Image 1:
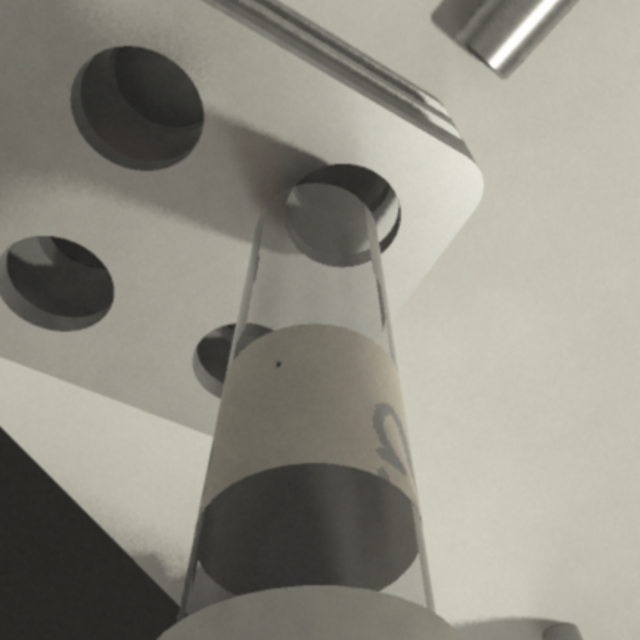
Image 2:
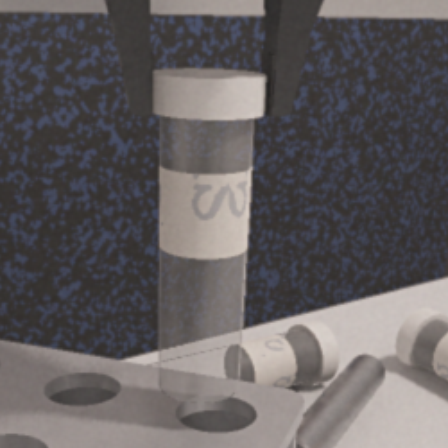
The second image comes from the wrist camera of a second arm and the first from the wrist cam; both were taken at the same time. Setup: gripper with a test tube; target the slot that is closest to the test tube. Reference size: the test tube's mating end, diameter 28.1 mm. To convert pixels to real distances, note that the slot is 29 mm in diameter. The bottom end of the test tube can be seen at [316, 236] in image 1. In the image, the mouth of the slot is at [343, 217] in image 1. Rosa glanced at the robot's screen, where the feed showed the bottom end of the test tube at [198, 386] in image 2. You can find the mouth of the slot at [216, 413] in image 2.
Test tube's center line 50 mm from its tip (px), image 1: [313, 392]
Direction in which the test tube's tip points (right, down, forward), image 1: [-0.07, -0.46, 0.88]
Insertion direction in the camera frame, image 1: [-0.06, -0.45, 0.89]
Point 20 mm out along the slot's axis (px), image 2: [217, 361]
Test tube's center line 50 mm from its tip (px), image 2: [203, 247]
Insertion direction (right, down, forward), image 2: [-0.02, 0.91, 0.42]
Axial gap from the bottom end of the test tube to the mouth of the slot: 10.6 mm
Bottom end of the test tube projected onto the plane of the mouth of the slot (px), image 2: [198, 413]
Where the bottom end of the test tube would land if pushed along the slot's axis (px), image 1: [317, 215]
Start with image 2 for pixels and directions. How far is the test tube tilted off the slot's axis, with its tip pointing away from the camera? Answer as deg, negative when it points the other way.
1
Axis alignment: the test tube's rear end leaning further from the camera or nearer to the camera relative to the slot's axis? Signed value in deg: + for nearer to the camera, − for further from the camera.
1
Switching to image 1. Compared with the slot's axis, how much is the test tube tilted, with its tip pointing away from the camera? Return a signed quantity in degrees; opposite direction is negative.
-1
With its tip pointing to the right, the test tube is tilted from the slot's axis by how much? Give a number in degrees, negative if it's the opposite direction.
0
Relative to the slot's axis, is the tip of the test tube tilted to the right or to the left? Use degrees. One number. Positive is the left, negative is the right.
0
